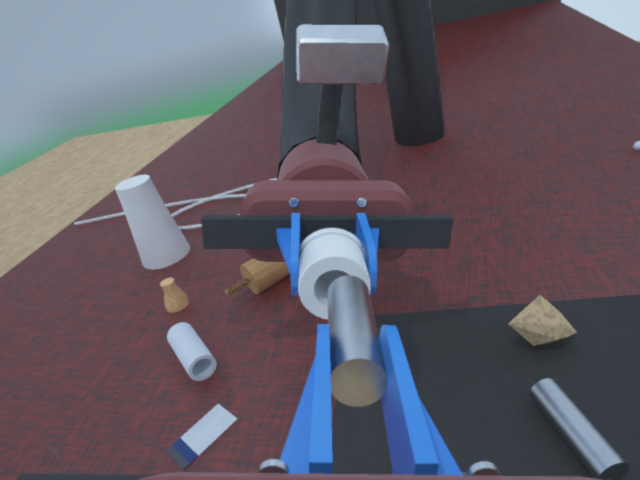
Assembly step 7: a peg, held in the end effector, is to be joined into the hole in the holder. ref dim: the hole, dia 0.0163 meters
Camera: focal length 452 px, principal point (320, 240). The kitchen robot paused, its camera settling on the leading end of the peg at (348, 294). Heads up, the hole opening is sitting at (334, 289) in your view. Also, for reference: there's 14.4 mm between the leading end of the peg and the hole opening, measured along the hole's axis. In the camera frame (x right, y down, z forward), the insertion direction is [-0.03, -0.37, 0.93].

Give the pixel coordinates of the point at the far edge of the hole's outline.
(337, 307)
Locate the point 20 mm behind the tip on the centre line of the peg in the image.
(351, 324)
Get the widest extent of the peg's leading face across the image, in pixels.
42 px
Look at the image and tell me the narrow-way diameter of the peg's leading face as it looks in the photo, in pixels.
37 px
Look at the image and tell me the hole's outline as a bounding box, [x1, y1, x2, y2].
[313, 270, 355, 307]
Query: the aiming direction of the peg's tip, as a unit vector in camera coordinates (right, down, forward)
[0.01, -0.35, 0.94]
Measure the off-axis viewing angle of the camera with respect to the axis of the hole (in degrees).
28°
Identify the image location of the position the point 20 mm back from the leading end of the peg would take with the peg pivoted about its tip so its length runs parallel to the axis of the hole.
(353, 325)
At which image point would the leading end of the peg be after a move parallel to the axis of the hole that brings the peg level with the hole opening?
(344, 276)
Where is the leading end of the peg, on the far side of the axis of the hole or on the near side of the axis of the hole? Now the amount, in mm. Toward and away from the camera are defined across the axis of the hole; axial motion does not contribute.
Near side, 5 mm
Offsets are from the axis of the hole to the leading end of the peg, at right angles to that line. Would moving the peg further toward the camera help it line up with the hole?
No
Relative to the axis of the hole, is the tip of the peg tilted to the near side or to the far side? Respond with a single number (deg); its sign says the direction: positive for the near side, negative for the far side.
-1
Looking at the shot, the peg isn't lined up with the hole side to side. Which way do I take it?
Left
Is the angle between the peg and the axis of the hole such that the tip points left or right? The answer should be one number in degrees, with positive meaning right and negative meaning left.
+2
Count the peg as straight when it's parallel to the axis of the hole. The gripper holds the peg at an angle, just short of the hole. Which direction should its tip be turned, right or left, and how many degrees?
Left, 2 degrees
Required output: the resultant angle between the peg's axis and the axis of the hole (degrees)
2°
